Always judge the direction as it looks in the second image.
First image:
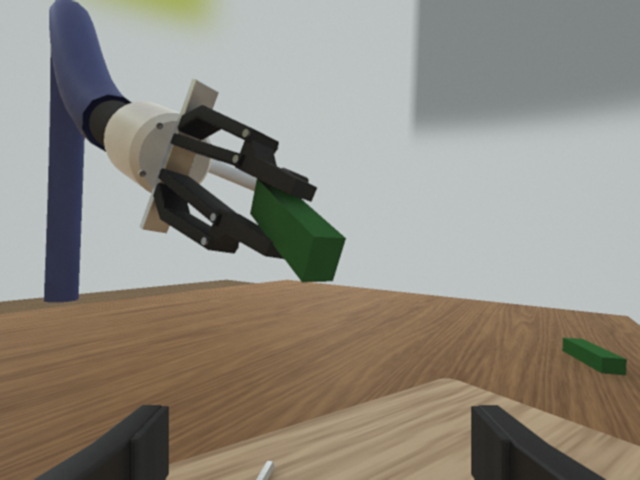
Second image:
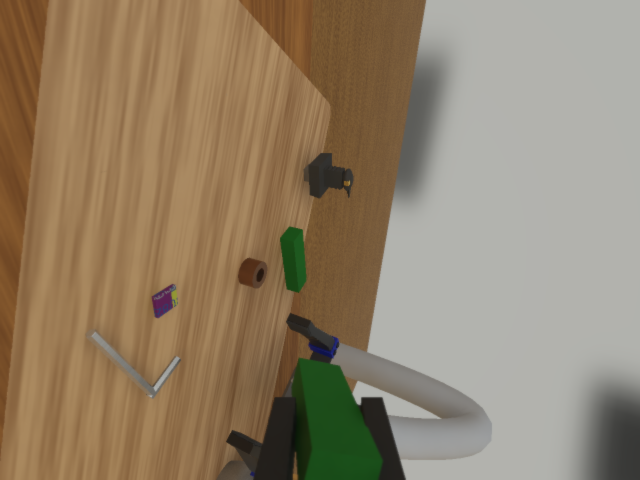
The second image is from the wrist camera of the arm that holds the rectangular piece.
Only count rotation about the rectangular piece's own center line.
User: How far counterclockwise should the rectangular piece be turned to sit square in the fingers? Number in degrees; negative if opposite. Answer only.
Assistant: 14
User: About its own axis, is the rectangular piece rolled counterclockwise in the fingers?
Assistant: no
